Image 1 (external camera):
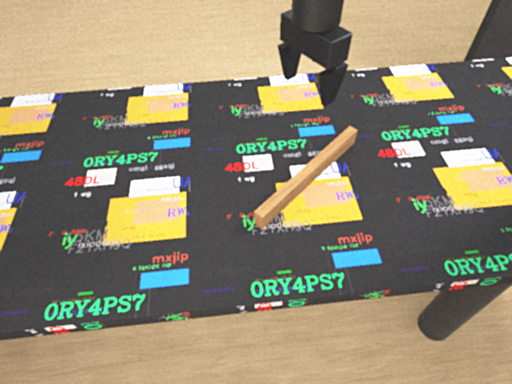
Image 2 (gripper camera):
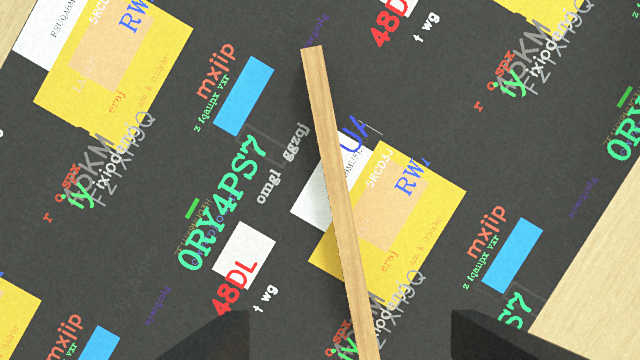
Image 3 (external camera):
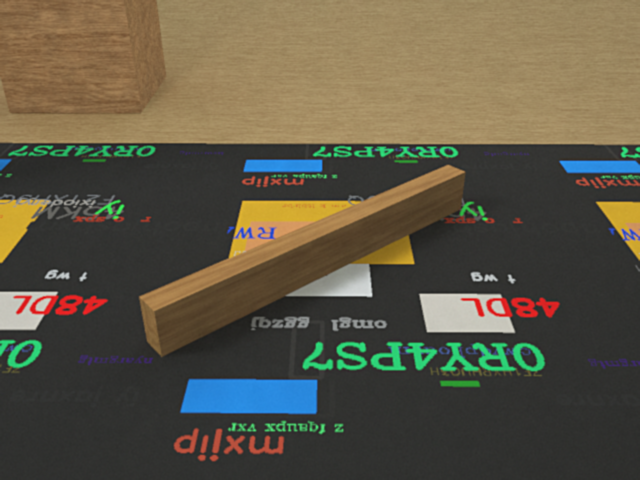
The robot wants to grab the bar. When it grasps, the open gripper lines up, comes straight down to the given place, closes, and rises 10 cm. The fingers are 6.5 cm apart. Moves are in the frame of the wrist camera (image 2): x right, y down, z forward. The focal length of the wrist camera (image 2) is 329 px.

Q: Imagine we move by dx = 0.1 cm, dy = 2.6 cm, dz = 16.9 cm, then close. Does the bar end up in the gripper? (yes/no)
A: yes

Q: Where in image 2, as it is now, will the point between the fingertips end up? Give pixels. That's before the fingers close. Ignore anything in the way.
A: (332, 269)

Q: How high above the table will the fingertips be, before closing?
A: 1.6 cm

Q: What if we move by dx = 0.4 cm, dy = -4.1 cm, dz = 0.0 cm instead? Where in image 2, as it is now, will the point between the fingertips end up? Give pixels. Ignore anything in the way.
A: (362, 205)
